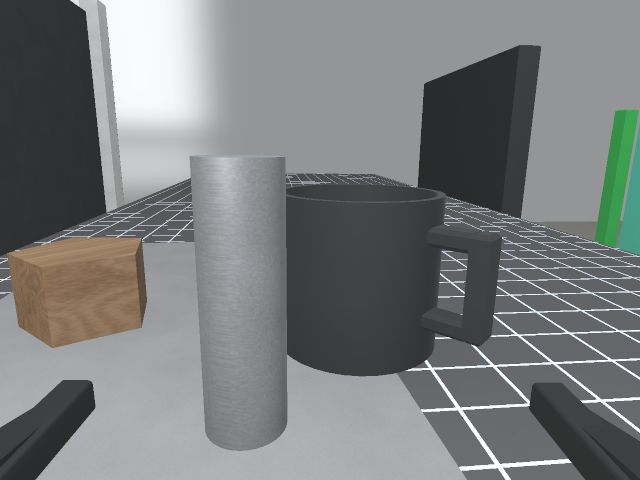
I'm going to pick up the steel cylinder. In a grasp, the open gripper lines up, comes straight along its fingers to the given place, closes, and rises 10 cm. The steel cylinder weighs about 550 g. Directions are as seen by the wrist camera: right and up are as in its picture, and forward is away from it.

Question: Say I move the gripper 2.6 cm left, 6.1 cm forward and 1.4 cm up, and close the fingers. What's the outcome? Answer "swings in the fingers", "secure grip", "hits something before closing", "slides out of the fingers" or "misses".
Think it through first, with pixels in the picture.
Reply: Open fingertips: (112, 292) and (373, 294)
Their height above the table: 4.9 cm
Way in: clear.
The fingers overlap it by 2.1 cm from their tips.
Width at the pads: 3.0 cm
Once gripped, the pads press on it head-on.
Weight: about 550 g
Center of mass: (243, 298)
The pads can hold that.
Answer: secure grip

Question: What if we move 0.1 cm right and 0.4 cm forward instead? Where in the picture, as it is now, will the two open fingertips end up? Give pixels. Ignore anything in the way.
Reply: (107, 387) and (523, 389)

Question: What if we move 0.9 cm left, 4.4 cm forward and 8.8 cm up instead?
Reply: (140, 67) and (433, 71)
